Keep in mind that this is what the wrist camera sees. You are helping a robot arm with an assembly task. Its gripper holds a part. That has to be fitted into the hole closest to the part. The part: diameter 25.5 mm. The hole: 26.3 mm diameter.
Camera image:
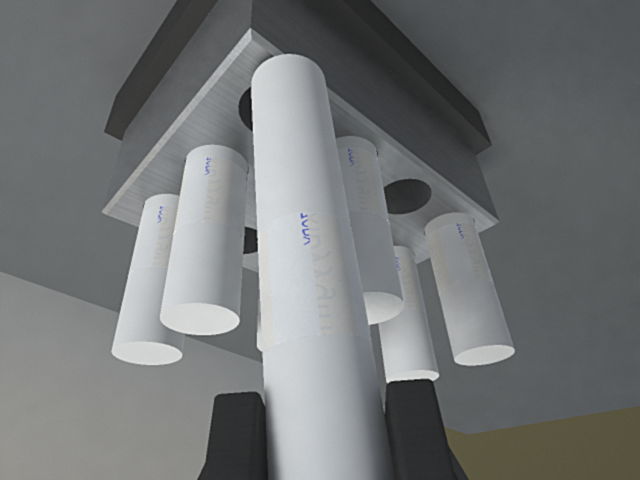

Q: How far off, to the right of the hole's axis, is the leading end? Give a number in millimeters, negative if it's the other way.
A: 5.1
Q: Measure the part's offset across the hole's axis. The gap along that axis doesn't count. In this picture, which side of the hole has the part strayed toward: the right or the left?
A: It has strayed toward the right.
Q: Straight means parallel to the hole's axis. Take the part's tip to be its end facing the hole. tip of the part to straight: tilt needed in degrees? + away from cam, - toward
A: +3°
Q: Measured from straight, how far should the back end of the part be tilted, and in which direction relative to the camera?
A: 3°, toward the camera
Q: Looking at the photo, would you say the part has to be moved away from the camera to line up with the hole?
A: Yes
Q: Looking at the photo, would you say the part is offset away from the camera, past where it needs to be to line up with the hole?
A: No
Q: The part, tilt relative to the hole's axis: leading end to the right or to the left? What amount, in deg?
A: 4 degrees left
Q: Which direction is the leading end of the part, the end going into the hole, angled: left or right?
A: left
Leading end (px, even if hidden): (288, 85)
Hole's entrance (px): (274, 111)
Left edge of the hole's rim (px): (238, 110)
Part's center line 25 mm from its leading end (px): (294, 137)
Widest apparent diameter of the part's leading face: 66 px
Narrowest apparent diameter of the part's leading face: 55 px
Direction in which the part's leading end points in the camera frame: [-0.11, -0.85, 0.52]
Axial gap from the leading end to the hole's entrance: 1.0 mm
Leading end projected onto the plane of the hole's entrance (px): (288, 83)
